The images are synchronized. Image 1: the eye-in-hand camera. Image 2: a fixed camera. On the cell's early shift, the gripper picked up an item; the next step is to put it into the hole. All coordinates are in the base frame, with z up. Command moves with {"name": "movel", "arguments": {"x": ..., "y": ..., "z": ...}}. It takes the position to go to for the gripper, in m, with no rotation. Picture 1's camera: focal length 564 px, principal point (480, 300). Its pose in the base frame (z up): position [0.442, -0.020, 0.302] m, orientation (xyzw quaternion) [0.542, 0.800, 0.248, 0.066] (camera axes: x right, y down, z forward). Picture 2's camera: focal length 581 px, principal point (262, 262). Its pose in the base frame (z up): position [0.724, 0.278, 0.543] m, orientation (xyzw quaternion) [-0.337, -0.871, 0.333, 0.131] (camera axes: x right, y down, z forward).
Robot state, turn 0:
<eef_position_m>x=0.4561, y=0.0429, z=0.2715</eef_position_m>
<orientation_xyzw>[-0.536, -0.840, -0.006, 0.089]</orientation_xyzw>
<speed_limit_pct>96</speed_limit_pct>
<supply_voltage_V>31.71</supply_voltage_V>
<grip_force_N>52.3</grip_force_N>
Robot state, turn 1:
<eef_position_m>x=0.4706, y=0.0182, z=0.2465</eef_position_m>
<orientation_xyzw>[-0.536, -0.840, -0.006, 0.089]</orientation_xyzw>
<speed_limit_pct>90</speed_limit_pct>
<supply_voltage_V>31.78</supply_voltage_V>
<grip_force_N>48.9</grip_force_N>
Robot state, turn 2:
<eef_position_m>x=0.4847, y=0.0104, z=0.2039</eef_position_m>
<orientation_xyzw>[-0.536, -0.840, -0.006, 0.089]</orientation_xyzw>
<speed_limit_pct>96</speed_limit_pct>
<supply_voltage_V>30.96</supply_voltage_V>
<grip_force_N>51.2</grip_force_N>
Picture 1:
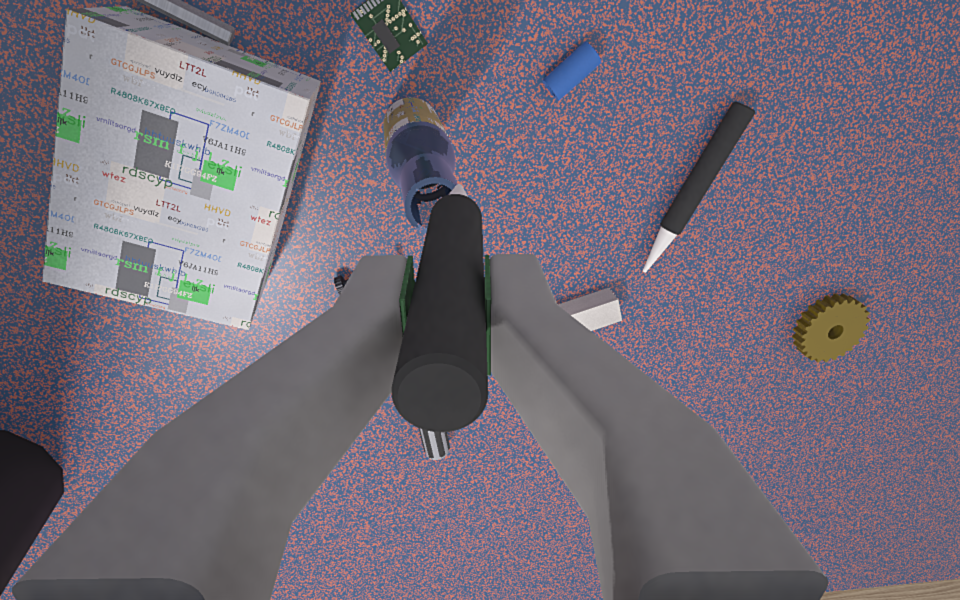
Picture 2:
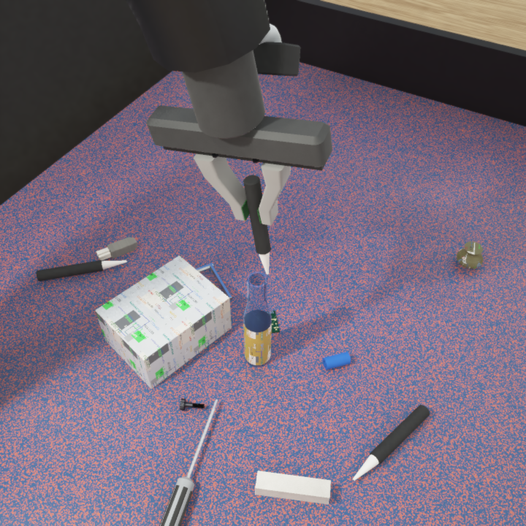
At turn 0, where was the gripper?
x=0.4561, y=0.0429, z=0.2715
